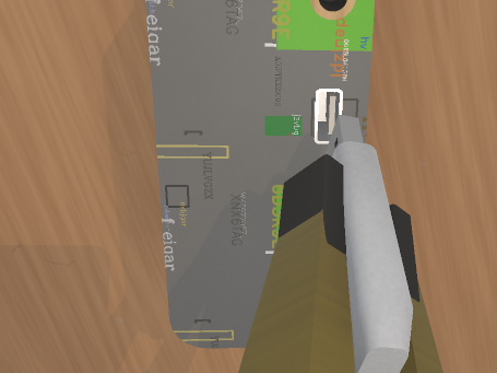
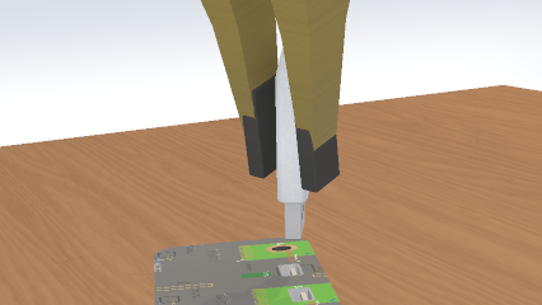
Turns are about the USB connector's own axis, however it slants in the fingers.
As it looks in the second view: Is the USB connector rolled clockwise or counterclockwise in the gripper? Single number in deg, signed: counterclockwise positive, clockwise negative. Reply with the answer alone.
+30
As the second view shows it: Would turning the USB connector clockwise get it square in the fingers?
yes
